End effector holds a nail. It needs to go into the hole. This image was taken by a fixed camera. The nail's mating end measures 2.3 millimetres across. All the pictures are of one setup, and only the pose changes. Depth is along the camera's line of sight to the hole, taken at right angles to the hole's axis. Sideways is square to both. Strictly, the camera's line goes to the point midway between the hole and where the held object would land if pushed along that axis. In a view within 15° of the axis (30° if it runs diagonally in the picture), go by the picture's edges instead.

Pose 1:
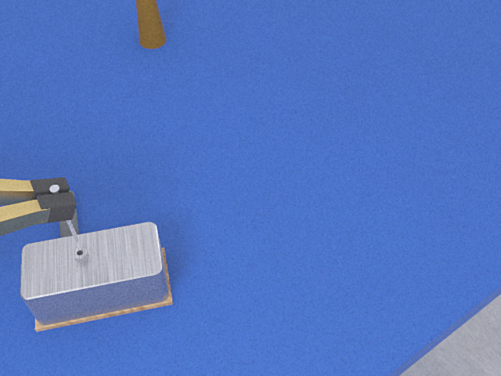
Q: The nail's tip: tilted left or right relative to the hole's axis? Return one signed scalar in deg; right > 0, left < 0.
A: 0
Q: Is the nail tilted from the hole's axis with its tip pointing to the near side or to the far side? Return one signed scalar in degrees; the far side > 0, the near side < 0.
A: 2
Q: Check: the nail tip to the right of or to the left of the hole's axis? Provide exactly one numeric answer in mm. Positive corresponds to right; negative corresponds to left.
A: 1.6
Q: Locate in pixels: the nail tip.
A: [78, 242]
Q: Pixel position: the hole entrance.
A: [79, 252]

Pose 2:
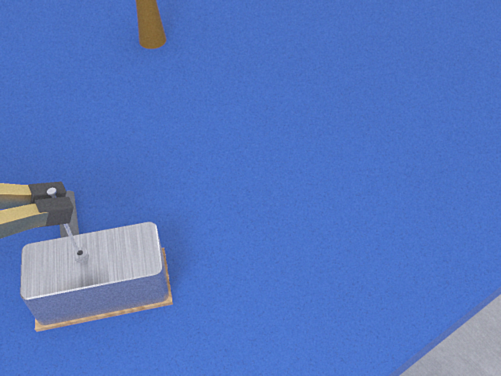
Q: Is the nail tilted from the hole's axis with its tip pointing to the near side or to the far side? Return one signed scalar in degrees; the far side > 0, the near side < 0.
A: -7
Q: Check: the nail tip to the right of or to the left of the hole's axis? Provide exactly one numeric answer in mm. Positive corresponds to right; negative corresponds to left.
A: -1.1
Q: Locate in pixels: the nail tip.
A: [77, 252]
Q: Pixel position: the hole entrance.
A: [79, 252]

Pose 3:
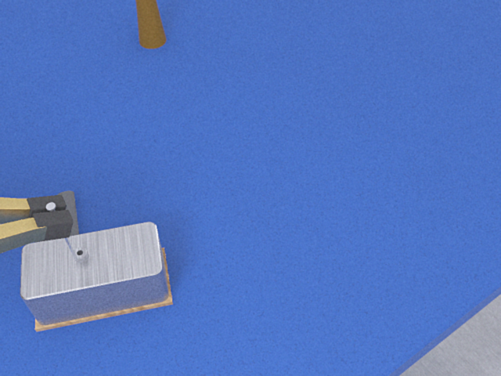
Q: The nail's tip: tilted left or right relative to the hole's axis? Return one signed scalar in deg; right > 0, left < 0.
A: 0
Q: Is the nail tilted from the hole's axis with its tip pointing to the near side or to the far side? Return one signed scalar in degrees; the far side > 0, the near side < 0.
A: 0
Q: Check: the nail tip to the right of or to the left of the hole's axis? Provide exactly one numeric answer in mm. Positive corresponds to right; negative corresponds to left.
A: -3.7
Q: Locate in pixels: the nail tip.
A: [76, 260]
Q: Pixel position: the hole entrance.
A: [79, 252]

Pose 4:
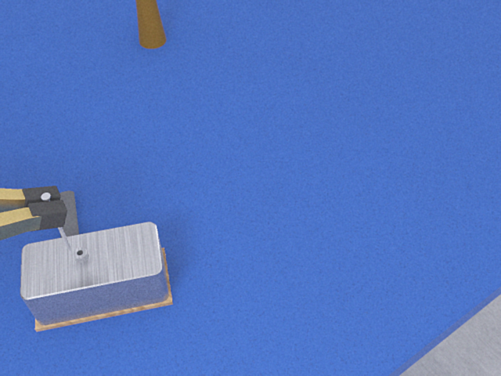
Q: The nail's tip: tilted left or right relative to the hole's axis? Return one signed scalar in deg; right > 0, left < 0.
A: 0
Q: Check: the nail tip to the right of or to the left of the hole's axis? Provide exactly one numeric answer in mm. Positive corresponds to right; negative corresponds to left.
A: -4.8
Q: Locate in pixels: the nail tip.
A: [70, 250]
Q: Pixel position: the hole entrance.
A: [79, 252]

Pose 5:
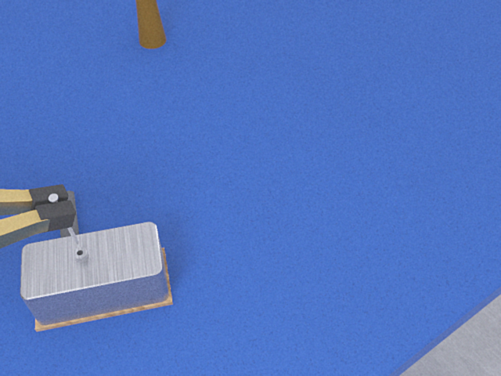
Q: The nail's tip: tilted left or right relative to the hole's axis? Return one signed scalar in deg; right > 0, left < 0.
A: 2
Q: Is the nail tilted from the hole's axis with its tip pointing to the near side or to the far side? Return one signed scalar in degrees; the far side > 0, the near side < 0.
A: 6
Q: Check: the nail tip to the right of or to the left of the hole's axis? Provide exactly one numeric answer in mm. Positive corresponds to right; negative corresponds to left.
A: 1.1
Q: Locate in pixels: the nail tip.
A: [78, 244]
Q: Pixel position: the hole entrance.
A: [79, 252]
